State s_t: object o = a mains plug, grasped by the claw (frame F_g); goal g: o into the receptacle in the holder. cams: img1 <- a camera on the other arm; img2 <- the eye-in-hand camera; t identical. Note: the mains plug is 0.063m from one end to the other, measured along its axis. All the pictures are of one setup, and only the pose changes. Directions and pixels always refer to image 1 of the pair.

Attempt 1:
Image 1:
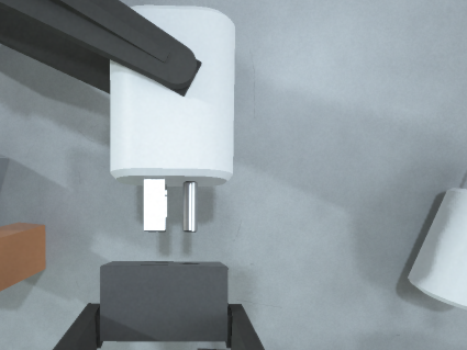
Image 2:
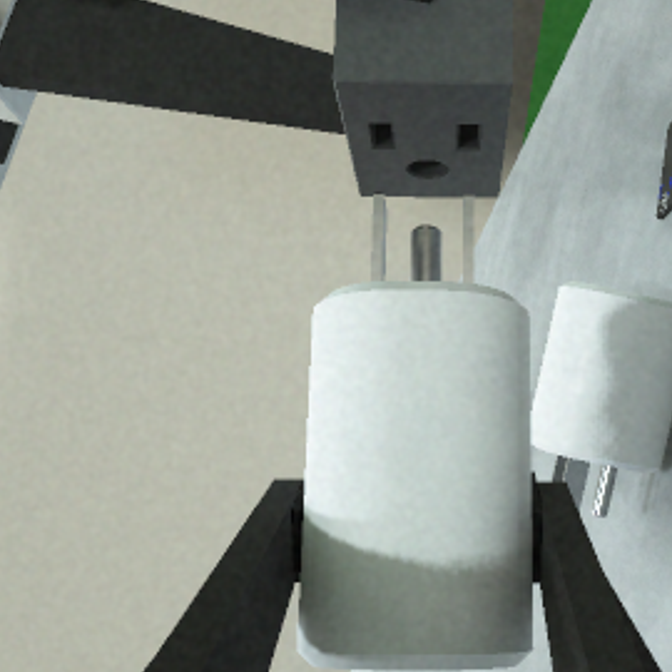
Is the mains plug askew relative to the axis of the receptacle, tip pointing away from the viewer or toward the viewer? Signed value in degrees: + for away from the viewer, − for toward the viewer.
0

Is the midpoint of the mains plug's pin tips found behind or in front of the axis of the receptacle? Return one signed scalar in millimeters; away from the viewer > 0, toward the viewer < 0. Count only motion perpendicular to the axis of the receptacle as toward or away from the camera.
0.0

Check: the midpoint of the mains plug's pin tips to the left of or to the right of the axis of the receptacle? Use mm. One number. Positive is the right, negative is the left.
0.0

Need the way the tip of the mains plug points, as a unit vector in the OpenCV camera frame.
[-0.01, 1.00, 0.06]

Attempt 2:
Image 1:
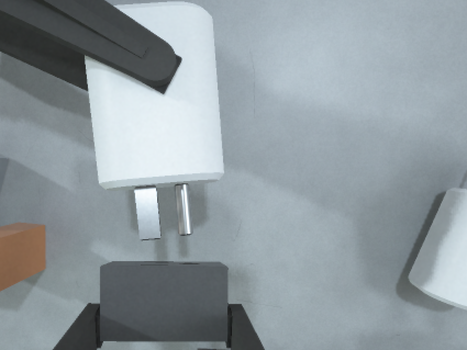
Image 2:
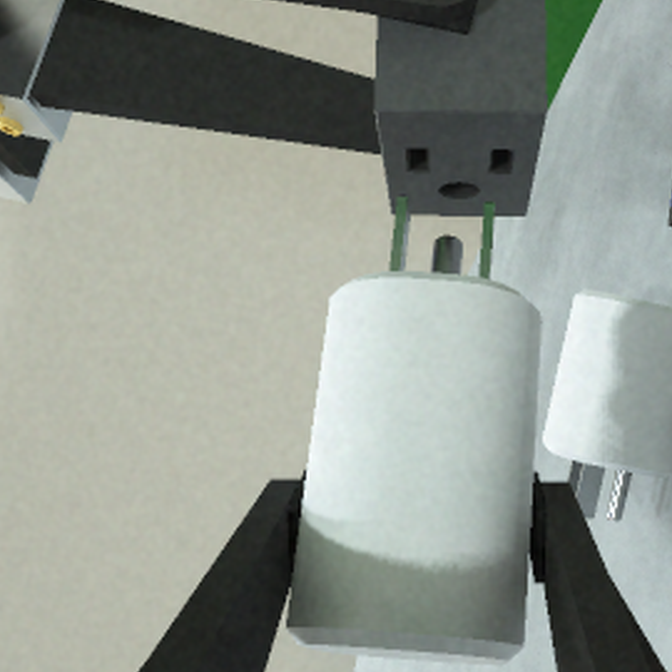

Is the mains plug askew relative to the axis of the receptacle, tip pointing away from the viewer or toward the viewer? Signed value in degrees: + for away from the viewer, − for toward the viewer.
4

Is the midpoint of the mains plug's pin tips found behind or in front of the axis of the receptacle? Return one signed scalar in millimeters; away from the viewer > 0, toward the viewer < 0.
-1.7

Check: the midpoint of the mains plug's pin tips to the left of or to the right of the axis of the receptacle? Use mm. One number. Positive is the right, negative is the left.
-1.3

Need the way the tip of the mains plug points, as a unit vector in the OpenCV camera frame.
[0.09, 0.99, 0.13]

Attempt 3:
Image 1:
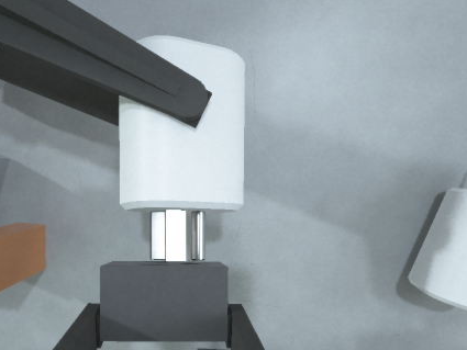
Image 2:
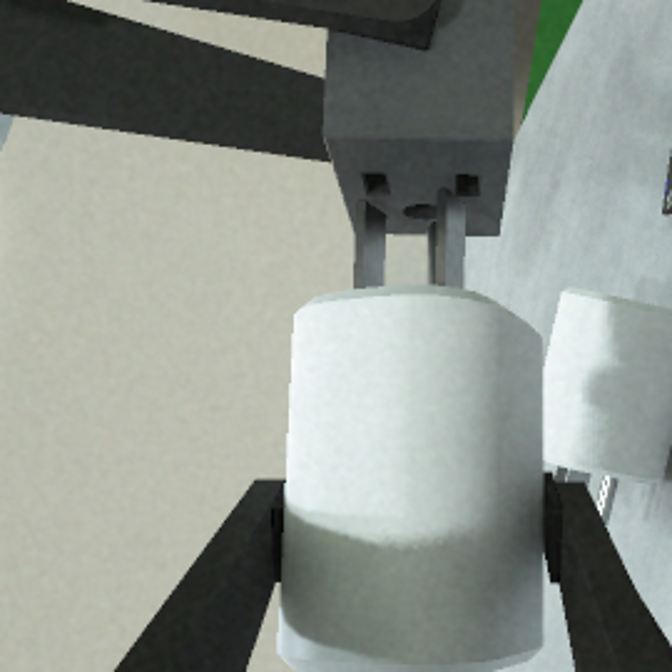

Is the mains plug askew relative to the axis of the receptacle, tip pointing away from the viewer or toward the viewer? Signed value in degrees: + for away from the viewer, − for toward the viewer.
0

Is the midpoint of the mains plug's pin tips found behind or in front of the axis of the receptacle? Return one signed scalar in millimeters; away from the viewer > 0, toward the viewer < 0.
0.4

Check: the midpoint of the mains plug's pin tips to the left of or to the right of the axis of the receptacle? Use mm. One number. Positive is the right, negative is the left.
3.4

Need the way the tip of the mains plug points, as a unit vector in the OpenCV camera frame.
[0.00, 1.00, 0.06]

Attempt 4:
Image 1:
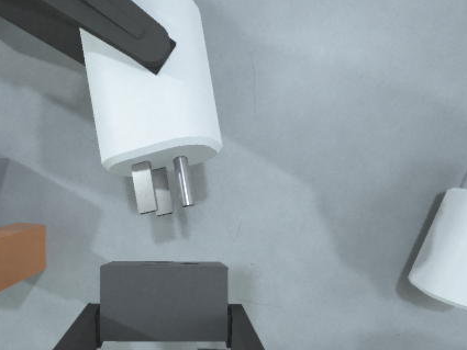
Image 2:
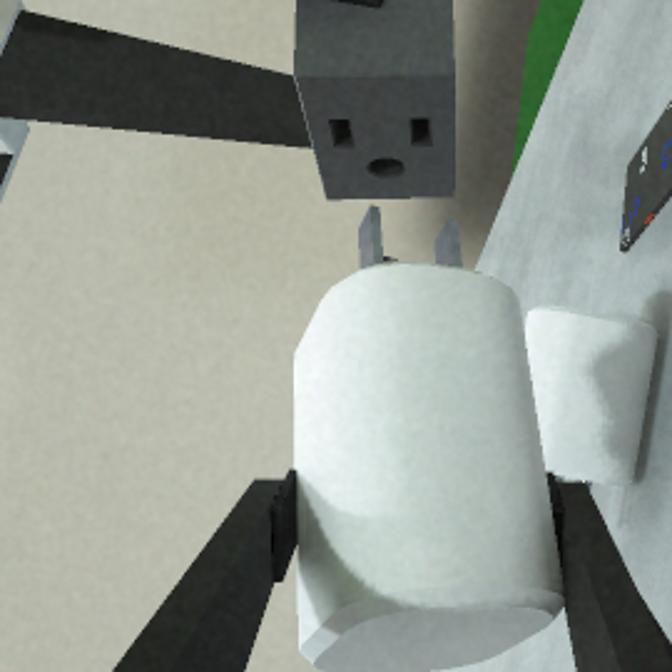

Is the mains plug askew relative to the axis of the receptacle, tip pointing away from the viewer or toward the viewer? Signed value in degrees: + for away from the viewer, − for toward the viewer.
-4

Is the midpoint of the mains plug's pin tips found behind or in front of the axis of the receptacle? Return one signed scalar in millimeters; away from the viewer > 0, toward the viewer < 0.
2.0

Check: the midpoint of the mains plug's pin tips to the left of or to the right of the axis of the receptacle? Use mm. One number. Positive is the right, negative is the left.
0.0

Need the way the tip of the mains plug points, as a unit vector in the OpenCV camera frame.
[0.16, 0.99, -0.01]

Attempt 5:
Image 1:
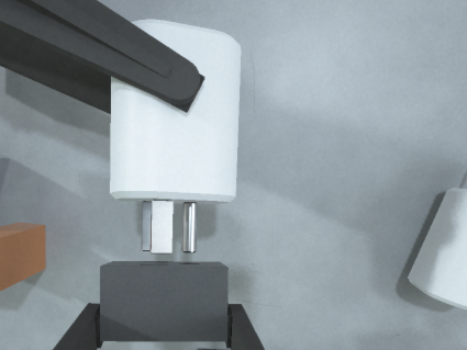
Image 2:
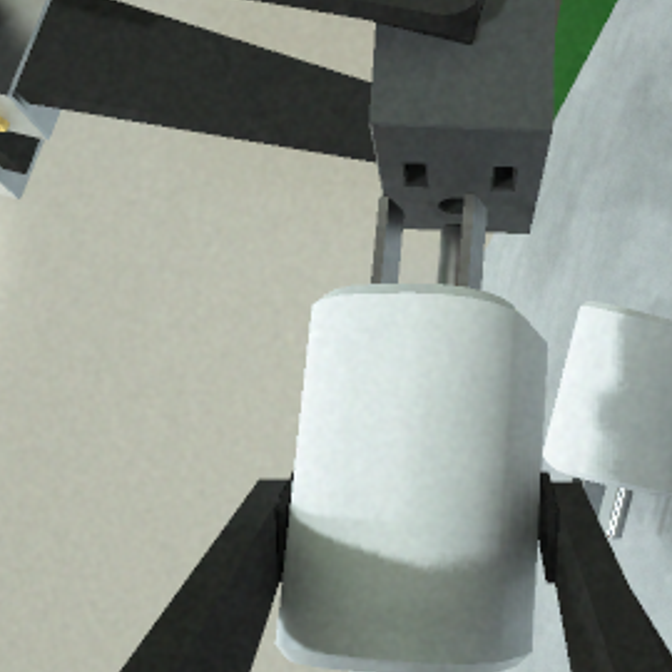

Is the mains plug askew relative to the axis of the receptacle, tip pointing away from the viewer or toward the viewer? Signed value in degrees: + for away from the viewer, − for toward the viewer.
2

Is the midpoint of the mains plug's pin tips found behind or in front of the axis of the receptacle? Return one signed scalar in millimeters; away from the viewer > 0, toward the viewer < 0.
-2.1

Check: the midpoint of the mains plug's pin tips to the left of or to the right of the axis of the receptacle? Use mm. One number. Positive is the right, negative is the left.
0.0

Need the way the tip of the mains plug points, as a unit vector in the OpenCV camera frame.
[-0.03, 1.00, 0.09]
